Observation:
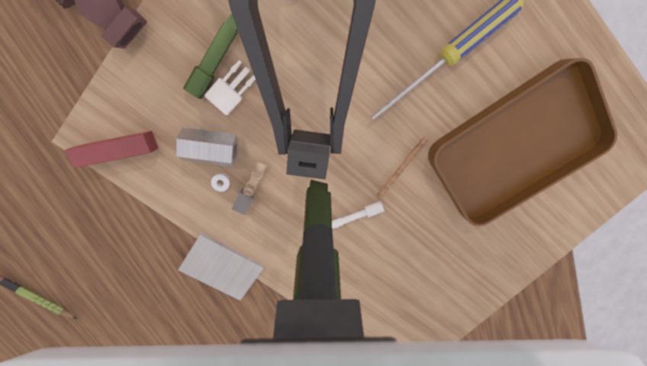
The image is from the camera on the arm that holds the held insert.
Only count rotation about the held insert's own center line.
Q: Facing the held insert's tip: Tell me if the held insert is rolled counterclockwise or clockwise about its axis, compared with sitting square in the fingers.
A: counterclockwise
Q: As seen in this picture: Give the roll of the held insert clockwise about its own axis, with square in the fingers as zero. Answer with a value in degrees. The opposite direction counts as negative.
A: +17
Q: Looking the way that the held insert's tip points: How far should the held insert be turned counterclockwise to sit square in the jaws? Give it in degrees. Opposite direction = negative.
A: +17
